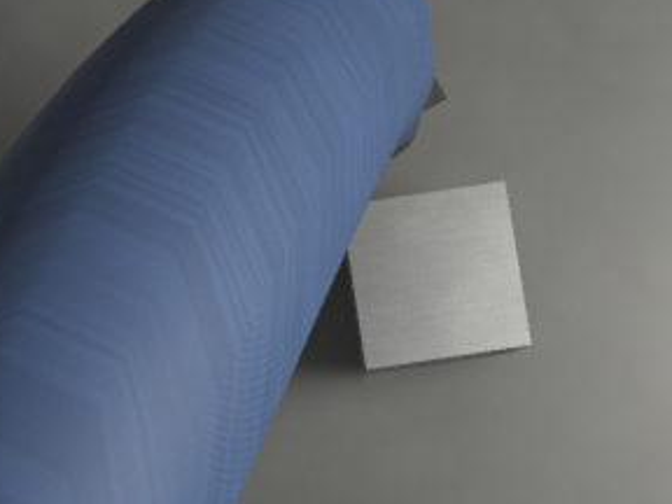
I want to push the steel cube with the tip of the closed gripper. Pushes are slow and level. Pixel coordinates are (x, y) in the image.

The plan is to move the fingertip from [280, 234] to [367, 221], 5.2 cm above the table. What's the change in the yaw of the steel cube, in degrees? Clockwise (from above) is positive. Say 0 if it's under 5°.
14
